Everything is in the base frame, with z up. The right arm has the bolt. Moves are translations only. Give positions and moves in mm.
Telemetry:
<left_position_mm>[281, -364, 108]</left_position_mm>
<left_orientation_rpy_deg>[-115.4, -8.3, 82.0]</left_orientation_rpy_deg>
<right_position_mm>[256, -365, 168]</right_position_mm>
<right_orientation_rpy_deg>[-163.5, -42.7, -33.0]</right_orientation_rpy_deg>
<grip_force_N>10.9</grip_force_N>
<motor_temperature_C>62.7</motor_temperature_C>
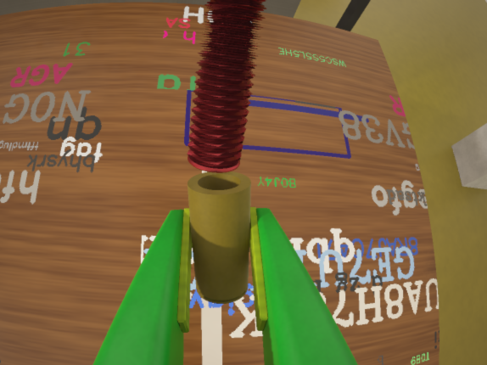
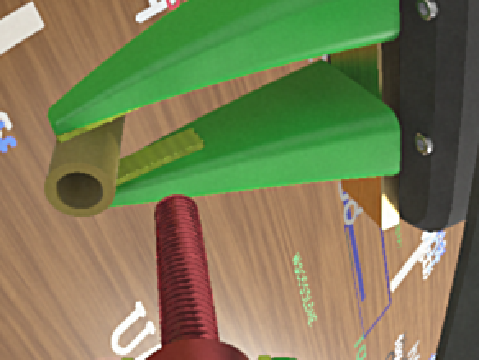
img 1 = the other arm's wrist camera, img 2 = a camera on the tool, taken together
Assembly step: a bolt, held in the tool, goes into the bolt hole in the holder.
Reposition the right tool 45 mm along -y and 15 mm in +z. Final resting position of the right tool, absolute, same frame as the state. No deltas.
[256, -410, 183]
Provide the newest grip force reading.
10.9 N
